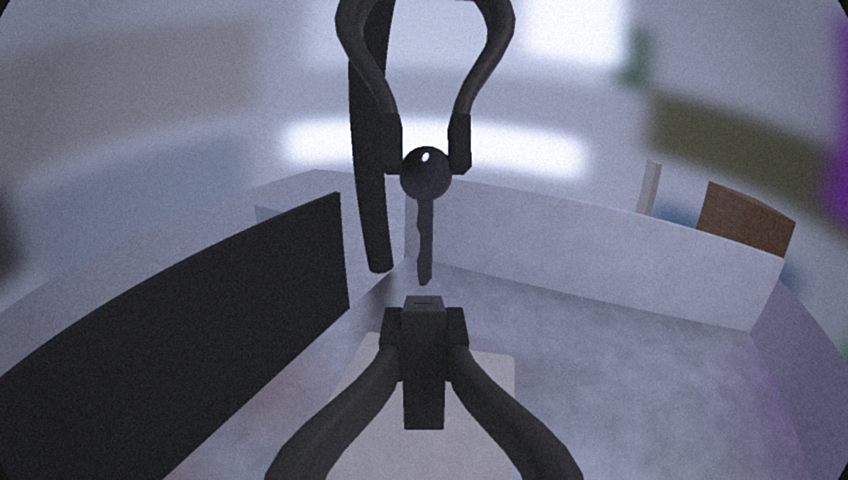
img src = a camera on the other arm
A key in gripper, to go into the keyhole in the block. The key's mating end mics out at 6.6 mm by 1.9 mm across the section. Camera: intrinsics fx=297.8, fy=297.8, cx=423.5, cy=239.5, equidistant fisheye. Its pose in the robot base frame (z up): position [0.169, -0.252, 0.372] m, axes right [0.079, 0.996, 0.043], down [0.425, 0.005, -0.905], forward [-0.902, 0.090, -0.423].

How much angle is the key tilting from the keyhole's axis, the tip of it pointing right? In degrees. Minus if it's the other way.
-1
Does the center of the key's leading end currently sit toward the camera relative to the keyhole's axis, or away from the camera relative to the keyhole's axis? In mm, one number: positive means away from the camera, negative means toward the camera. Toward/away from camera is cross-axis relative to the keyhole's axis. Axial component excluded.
1.9
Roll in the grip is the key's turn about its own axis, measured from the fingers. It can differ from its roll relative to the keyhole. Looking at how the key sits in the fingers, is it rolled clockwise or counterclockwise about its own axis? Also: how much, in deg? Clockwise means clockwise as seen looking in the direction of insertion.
Can't tell exactly from this view: probably between 42° clockwise and 15° clockwise. I'd look again from closer, or from another side.
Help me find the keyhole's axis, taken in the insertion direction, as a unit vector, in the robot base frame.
[0.42, 0.01, -0.91]
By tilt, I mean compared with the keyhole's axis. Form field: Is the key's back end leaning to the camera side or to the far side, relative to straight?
The back end leans 3° to the camera side.
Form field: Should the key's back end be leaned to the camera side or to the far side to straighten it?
The back end should be leaned 3° to the far side.
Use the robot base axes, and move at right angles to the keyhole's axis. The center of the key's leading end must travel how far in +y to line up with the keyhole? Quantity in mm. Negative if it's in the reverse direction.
-0.1
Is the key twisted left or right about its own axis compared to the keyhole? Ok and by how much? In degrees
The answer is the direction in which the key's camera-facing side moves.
Hard to tell from this view: probably between 35° left and 7° left. I'd look again from closer, or from another side.
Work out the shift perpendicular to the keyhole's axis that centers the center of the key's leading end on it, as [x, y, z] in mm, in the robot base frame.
[1.7, -0.1, 0.8]
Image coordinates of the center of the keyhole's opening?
(423, 303)
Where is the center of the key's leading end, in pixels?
(422, 285)
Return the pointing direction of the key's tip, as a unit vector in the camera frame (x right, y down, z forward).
[-0.02, 1.00, 0.06]
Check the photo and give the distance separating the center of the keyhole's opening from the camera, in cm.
11.5 cm
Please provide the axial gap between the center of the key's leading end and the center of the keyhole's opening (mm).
6.8 mm
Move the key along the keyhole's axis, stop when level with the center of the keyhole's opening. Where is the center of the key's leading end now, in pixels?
(422, 302)
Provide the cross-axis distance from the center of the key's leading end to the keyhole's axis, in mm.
1.9 mm
